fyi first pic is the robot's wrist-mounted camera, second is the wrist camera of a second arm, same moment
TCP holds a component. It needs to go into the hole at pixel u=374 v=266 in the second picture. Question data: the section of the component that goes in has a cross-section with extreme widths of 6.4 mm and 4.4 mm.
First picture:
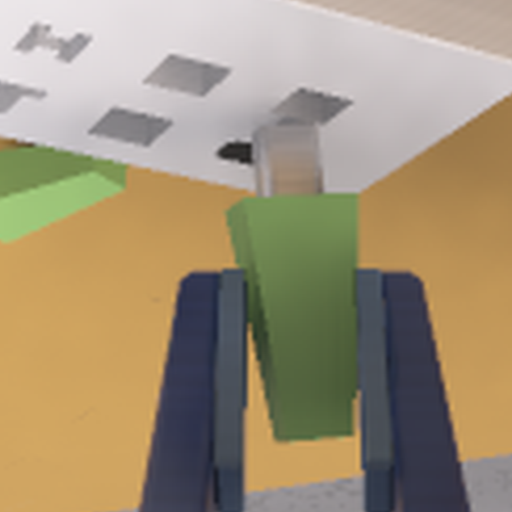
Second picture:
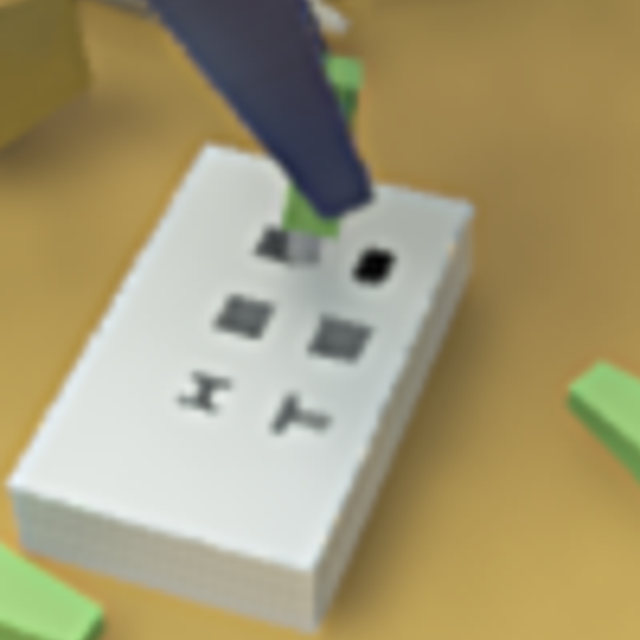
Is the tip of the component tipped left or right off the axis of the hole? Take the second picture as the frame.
left

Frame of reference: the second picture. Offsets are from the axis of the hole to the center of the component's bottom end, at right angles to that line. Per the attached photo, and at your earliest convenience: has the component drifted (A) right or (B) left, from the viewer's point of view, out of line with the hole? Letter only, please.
B

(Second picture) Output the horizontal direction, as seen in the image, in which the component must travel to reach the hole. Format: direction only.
right

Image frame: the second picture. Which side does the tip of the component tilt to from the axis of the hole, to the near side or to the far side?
near side

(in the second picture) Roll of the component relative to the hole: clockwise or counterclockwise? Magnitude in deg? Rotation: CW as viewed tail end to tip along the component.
Can't tell exactly from this view: probably between 1° counterclockwise and 32° counterclockwise. I'd look again from closer, or from another side.

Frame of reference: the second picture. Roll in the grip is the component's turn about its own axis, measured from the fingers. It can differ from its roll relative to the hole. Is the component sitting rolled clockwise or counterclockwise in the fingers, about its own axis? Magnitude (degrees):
Hard to tell from this view: probably between 24° clockwise and 7° counterclockwise. I'd look again from closer, or from another side.

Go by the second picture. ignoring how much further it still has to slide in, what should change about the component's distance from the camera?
make it closer

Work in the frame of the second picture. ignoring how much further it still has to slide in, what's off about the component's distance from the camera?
it's too far

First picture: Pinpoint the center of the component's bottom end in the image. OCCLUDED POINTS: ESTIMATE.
(284,129)

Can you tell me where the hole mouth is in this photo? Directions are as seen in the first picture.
(249,154)

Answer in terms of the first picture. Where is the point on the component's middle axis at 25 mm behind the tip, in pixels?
(310,401)

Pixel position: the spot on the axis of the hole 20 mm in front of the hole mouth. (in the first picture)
(248,351)

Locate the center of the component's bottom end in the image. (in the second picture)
(303,250)

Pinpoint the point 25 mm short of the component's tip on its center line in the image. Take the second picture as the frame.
(339,93)

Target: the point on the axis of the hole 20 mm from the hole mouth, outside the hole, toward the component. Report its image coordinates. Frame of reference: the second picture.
(373,153)

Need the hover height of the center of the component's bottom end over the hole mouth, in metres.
0.0012 m

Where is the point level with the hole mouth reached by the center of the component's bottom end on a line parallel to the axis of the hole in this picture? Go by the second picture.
(303,256)

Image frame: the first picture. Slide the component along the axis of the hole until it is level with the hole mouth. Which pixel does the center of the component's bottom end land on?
(284,118)

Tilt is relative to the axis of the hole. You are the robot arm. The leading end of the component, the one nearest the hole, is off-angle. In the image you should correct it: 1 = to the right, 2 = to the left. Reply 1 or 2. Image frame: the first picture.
1

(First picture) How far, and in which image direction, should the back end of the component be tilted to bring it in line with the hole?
5° to the left

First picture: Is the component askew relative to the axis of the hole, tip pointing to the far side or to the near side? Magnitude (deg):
near side, 13°

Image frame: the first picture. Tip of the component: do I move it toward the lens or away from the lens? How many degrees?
Away from the lens, 13°
